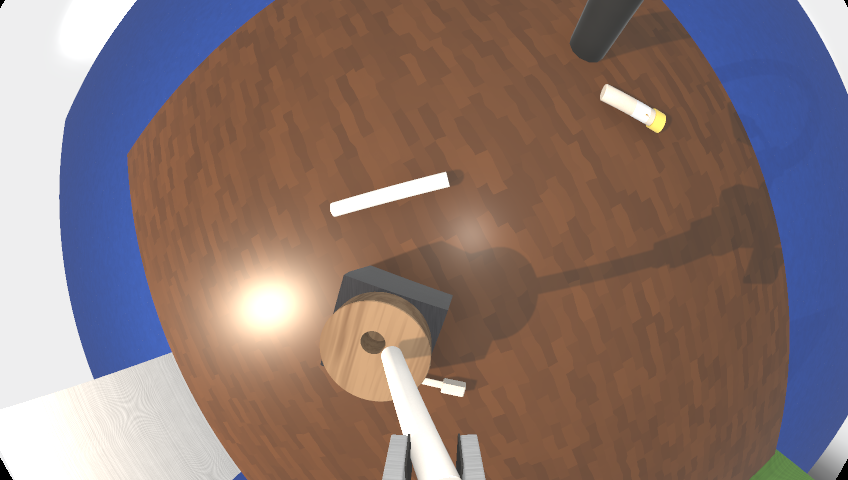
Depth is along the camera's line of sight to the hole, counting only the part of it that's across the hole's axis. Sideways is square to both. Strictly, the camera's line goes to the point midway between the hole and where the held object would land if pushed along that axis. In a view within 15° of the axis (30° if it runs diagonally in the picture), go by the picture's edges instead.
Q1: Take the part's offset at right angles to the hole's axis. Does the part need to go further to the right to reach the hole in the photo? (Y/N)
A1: N
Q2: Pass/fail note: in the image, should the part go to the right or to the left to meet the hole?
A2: To the left
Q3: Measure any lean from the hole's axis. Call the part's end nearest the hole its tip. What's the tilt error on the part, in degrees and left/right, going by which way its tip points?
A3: 15° left
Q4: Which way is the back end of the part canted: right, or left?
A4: It's canted right.
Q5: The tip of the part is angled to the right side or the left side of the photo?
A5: It is angled to the left side.
